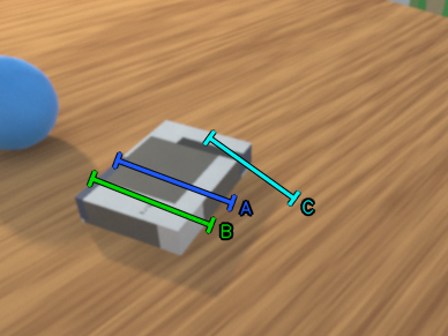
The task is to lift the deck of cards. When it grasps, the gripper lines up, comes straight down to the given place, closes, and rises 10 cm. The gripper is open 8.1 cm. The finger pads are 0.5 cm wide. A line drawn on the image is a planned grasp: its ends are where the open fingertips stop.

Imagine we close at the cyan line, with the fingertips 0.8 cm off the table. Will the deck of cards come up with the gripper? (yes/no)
no
